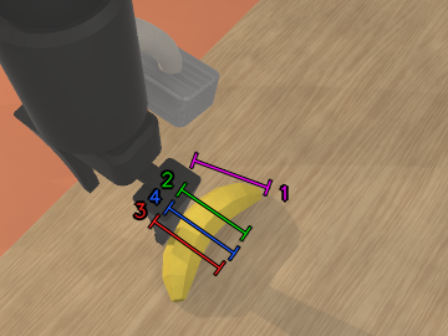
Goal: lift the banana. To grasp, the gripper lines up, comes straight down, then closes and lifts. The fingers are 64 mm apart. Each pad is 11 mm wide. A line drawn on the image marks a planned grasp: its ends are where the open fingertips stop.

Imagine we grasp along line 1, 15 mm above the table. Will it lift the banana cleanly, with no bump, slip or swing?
No
